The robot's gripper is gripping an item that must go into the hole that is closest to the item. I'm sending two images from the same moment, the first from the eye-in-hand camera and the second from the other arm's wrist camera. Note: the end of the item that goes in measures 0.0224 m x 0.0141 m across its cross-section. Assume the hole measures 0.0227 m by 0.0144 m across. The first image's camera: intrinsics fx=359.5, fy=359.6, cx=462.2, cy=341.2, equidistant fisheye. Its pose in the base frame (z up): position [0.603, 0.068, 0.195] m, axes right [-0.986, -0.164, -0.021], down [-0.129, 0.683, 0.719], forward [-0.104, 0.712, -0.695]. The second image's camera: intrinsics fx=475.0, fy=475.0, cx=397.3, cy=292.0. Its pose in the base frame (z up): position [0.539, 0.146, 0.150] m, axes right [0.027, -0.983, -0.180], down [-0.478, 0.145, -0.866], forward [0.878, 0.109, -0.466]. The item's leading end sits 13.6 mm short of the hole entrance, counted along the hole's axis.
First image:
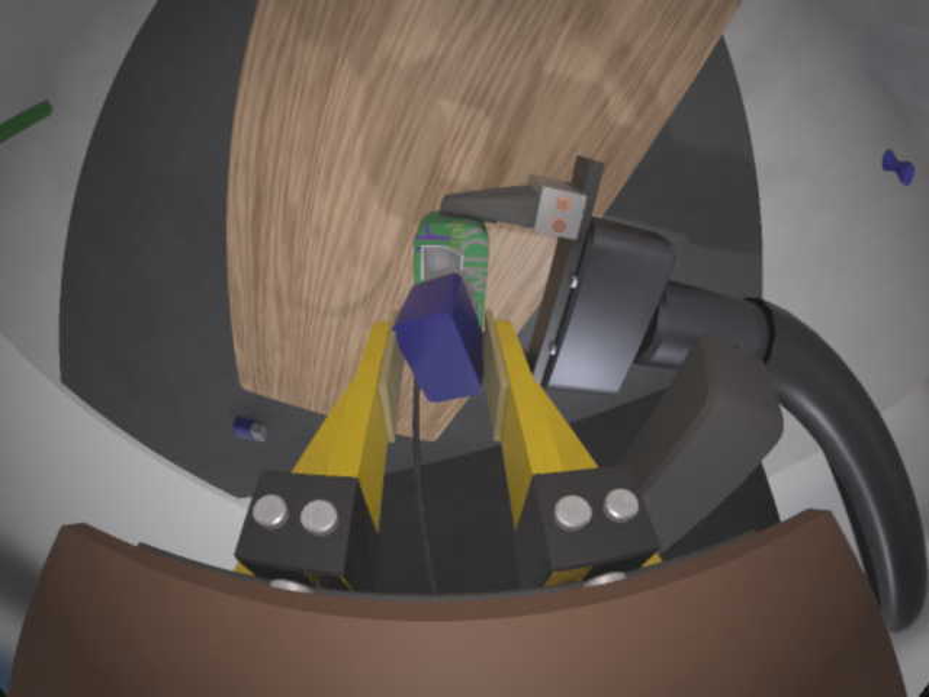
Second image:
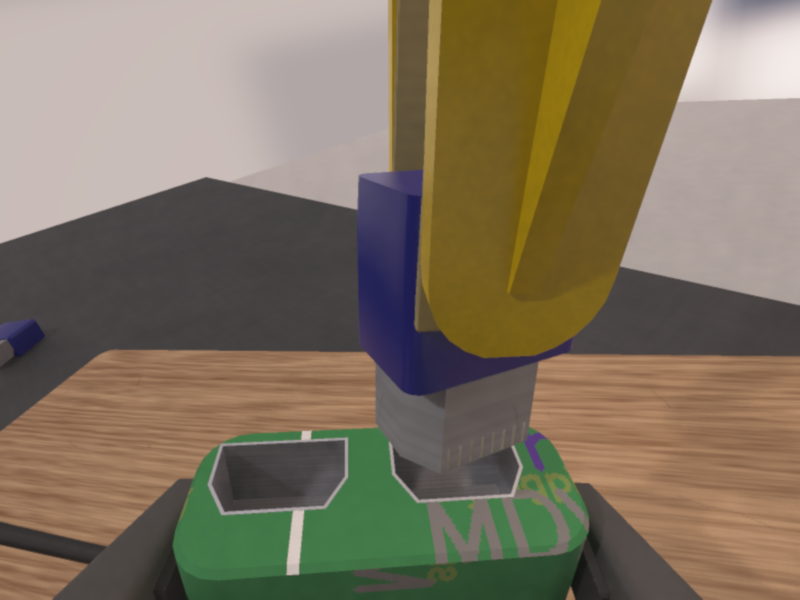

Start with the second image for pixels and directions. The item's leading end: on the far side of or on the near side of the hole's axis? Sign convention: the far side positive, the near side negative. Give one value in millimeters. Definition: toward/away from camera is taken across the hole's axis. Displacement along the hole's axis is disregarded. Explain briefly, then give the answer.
The second image: leading end at (458, 429), hole at (456, 463)
The first image: leading end at (454, 295), hole at (441, 274)
Let g be the gap along the axis, d the offset away from the second image's camera, and s the offset to the right in the second image
s ≈ -0.4 mm
In the second image it looks 5.1 mm out along the axis: 0.68 g + 0.73 d = 5.1
In the first image it looks 5.5 mm across the axis (right is positive): -0.98 d + 0.19 s = 5.5
Solving: g = 13.6 mm, d = -5.7 mm
So: -5.7
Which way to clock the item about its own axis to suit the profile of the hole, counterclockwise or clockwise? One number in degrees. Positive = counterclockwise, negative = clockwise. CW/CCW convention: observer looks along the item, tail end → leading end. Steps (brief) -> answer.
Across its leading end, its midline runs from (395, 451) to (513, 410)
Matched to the hole, that would run from (388, 433) to (526, 426)
So it's rolled about 22° counterclockwise
So: -22
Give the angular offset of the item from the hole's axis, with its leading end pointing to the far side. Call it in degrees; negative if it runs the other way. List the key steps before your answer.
If it were straight, the item would be seen about 47° from end-on
It's seen about 52° from end-on
Its tail end leans 52 - 47 = 5° to the far side, so its leading end points to the near side
So: -5
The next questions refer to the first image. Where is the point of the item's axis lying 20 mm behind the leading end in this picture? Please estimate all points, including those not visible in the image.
(447, 324)
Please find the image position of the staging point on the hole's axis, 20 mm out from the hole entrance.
(438, 298)
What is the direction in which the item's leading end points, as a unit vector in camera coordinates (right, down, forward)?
[0.09, -0.56, 0.83]
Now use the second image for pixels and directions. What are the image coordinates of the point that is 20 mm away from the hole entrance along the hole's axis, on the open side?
(467, 375)
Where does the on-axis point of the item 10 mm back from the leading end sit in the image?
(462, 375)
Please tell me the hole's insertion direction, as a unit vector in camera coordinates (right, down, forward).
[-0.03, 0.88, 0.47]
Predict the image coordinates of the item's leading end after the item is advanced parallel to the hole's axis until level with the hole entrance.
(451, 488)
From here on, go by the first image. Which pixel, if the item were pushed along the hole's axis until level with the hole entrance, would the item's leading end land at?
(455, 279)
